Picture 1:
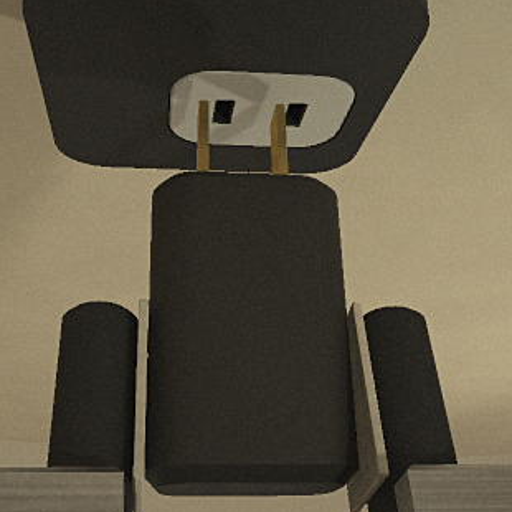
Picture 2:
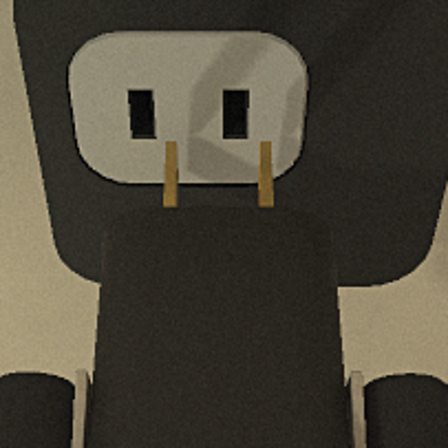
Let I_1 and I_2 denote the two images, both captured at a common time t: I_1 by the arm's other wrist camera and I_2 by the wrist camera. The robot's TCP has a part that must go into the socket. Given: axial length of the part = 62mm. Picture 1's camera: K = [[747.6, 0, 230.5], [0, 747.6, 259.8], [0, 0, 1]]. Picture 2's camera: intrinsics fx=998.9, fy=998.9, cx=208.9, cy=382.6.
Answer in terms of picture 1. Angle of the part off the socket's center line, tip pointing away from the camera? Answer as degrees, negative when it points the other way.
4
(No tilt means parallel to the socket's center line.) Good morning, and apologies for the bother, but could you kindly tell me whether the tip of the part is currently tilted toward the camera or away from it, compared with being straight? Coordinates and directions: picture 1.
Away
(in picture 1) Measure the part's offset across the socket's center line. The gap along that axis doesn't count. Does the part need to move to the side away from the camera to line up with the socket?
Yes
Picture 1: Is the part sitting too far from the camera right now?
No
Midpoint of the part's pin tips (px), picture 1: (240, 111)
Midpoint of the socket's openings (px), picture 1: (259, 113)
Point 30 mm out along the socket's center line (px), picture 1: (263, 275)
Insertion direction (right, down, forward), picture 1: [-0.01, -0.95, 0.32]
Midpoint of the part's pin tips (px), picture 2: (218, 155)
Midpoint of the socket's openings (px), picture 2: (189, 115)
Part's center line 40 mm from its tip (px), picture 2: (218, 404)
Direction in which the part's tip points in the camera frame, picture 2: [0.00, -0.85, 0.53]
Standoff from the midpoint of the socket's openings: 2.5 mm
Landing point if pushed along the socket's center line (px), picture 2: (218, 143)
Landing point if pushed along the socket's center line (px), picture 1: (239, 98)
